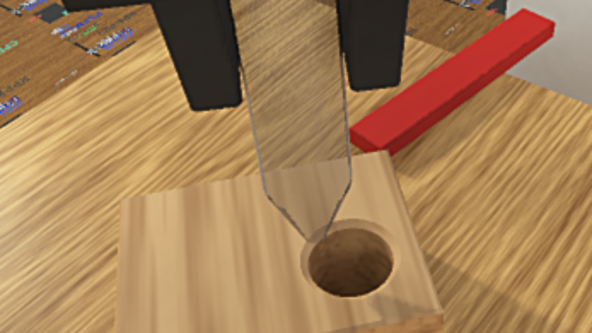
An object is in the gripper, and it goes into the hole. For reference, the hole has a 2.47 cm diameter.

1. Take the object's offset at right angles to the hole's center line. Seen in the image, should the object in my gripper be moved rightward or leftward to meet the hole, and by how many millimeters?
Rightward, 8.9 mm
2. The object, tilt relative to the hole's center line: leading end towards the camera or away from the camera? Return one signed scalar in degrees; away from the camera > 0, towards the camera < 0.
-4
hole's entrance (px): x=350, y=257
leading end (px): x=314, y=235
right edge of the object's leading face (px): x=325, y=234
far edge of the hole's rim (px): x=345, y=224
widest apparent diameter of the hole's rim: 87 px
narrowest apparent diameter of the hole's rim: 69 px
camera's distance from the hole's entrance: 20.4 cm
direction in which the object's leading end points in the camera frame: [0.05, 0.75, 0.66]
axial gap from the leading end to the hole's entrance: 11.7 mm
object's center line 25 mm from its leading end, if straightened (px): x=304, y=171
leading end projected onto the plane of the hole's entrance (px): x=319, y=262
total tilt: 4°
